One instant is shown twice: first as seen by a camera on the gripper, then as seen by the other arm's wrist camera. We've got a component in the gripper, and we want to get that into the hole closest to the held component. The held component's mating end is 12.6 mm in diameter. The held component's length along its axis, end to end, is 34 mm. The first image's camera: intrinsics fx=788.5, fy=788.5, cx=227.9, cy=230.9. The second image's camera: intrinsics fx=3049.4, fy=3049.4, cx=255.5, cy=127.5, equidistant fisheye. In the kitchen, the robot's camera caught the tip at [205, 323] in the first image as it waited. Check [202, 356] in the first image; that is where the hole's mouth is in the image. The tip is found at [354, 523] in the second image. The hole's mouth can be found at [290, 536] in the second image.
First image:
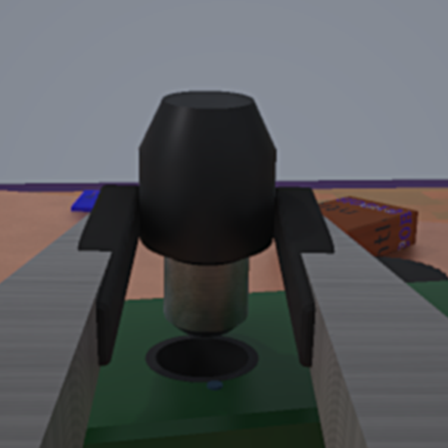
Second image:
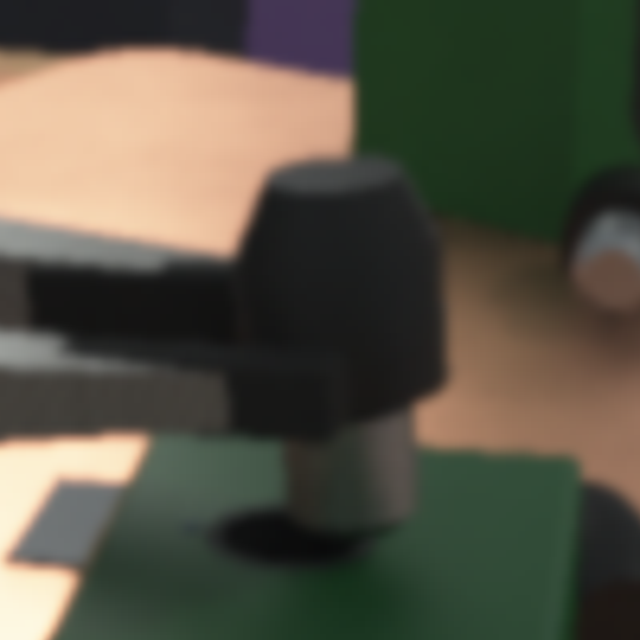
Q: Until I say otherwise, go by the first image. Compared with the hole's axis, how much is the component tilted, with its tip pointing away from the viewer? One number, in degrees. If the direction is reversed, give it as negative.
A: 5
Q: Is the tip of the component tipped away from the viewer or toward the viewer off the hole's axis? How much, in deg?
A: 5° away
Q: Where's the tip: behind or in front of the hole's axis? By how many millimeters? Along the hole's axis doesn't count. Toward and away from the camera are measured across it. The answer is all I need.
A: 6.4 mm behind
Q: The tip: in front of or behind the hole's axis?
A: Behind
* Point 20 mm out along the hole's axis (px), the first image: [203, 222]
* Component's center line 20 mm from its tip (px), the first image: [207, 197]
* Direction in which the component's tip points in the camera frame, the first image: [-0.02, 0.94, 0.35]
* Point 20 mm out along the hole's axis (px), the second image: [295, 338]
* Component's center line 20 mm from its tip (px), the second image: [342, 320]
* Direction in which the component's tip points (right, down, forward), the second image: [0.07, 0.97, 0.24]
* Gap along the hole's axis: 2.5 mm
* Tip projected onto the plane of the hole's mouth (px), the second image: [353, 548]
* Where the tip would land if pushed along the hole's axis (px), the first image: [205, 338]
